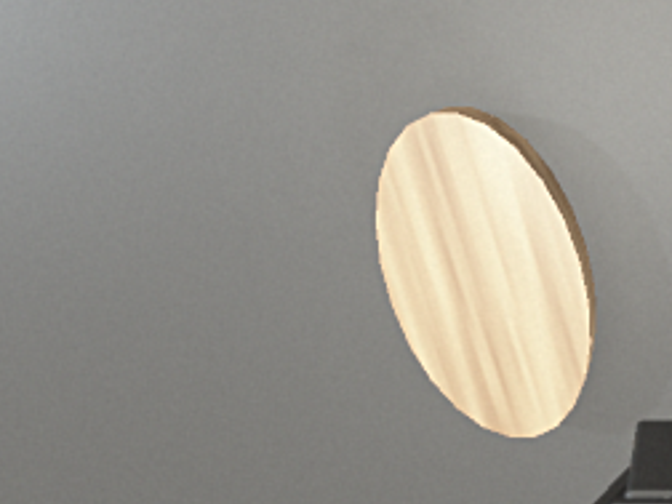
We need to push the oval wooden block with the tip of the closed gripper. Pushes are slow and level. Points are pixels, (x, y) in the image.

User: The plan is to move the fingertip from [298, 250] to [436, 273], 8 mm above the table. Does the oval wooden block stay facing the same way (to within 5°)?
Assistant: Yes.
